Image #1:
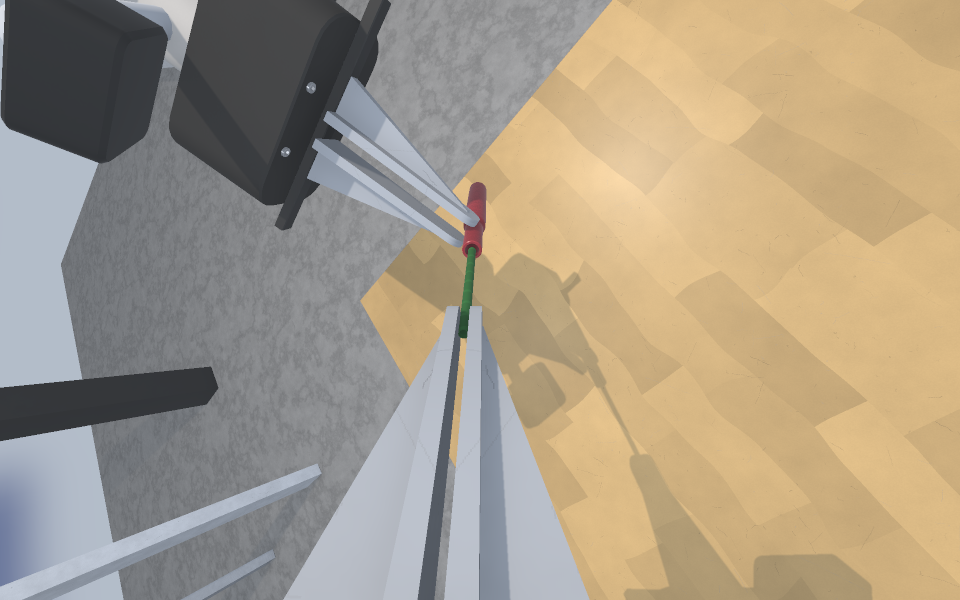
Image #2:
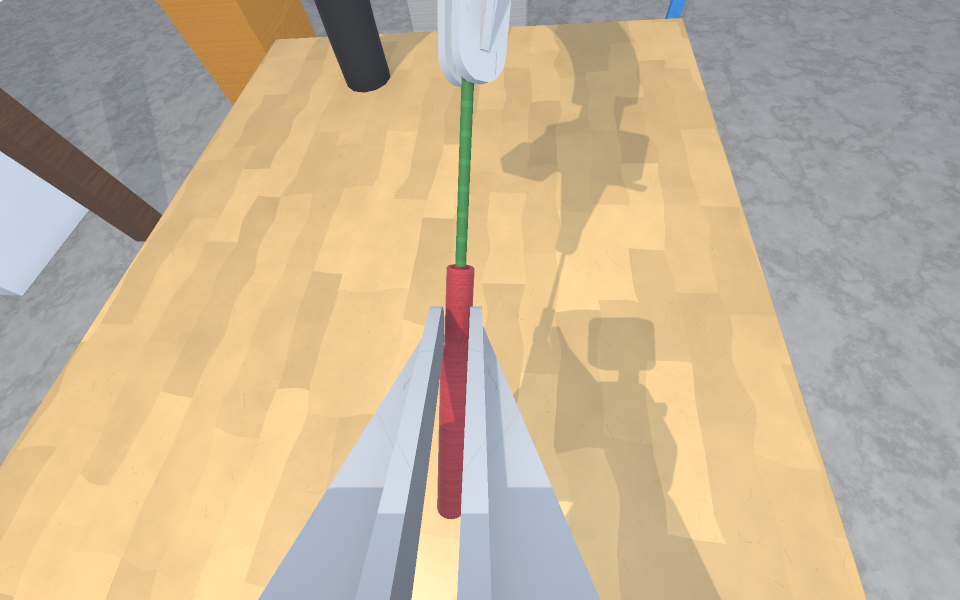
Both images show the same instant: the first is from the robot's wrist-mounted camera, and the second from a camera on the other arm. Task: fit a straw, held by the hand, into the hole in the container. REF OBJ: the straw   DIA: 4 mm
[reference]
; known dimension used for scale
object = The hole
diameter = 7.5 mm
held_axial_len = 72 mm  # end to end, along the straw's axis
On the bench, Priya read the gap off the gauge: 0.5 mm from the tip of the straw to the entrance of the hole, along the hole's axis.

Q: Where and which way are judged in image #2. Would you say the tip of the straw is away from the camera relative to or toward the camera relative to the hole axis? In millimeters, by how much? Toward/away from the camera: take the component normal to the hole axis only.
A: 0 mm
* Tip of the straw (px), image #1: x=472, y=250
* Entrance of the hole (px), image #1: x=472, y=250
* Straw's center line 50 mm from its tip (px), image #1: x=467, y=301
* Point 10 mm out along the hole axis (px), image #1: x=471, y=258
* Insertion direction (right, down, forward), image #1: [0.02, -0.52, 0.85]
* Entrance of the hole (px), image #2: x=460, y=267
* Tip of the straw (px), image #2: x=460, y=265
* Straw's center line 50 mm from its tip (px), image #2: x=466, y=115
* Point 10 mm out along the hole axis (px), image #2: x=461, y=240
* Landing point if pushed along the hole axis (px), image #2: x=460, y=267
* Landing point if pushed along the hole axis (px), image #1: x=472, y=250
